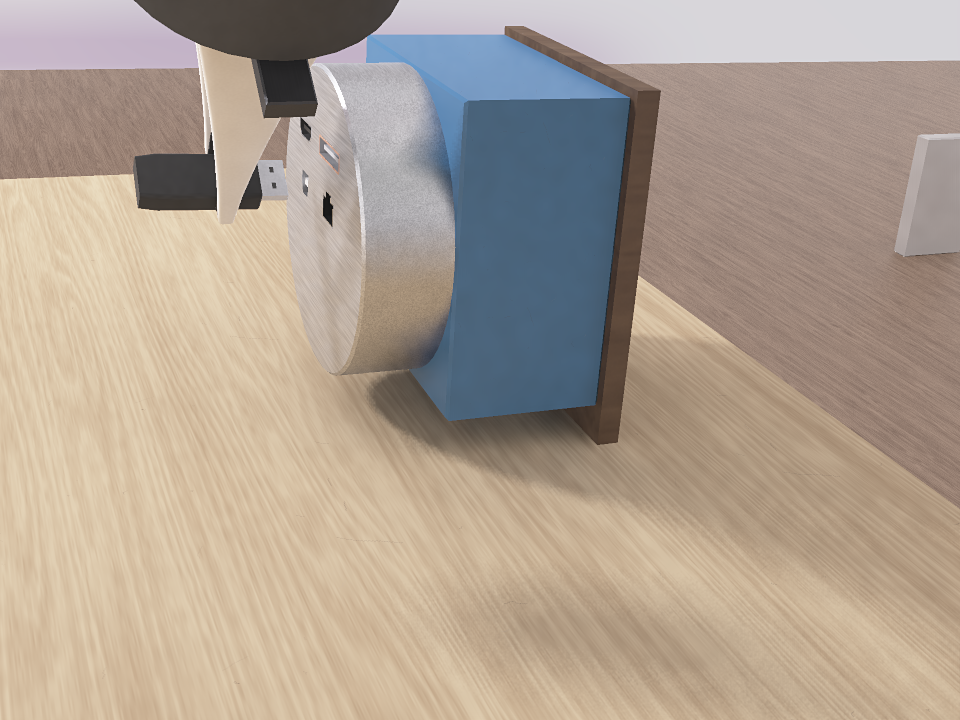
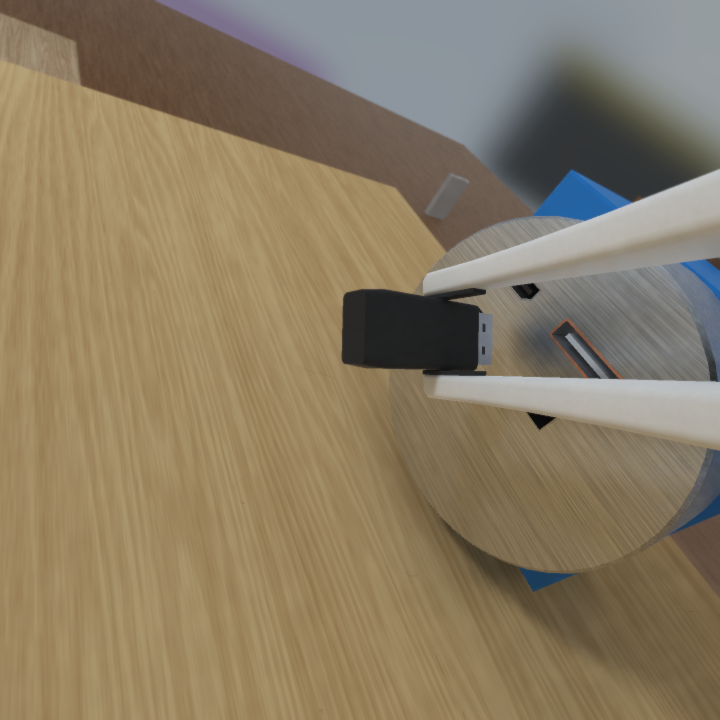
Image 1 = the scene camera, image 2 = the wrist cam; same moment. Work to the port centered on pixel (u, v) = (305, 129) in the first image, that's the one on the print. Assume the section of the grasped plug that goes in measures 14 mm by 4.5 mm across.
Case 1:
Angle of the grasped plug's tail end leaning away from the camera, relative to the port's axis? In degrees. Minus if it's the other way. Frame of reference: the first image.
-0.6
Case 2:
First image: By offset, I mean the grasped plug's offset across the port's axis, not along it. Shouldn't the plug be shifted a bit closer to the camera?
No
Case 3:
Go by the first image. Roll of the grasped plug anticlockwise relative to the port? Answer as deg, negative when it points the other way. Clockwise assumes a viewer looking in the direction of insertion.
-39.7
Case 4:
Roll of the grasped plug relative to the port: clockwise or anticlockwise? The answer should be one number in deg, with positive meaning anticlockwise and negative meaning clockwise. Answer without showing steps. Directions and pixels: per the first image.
-39.7
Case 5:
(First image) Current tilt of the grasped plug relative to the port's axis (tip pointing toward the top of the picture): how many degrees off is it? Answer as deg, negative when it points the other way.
-1.9
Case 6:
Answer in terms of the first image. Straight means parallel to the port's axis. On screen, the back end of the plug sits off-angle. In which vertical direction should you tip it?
Down
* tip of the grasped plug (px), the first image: (284, 181)
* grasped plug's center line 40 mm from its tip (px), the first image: (160, 182)
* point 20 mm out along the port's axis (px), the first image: (246, 131)
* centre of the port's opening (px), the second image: (517, 279)
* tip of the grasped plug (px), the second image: (485, 340)
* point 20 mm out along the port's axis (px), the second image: (473, 270)
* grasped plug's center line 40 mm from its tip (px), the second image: (379, 329)
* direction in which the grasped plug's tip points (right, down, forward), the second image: [0.79, 0.03, 0.61]
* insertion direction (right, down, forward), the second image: [0.81, 0.01, 0.59]
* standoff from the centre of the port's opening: 9.7 mm
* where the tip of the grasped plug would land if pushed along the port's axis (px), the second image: (506, 341)
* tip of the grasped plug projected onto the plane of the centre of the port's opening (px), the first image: (313, 180)
